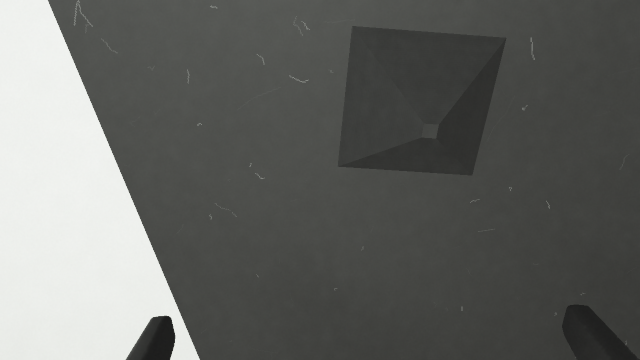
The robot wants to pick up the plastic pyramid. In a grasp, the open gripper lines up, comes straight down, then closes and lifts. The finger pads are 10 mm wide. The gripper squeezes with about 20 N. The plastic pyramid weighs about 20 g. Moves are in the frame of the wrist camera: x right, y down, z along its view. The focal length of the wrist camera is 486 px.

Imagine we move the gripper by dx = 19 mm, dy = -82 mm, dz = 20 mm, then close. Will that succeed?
No.
